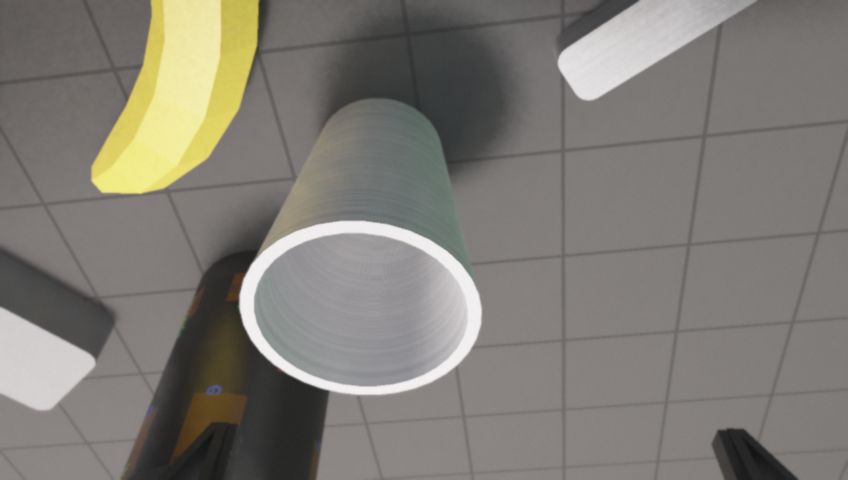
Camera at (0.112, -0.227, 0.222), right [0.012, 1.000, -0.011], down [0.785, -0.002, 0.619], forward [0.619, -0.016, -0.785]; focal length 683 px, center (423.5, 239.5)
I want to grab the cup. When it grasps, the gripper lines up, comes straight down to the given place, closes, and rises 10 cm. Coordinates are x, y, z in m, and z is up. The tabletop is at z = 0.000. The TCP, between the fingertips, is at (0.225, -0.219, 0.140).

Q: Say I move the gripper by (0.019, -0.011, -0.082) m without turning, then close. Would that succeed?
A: No.

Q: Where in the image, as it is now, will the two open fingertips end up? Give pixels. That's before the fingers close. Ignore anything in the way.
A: (274, 244) and (576, 247)
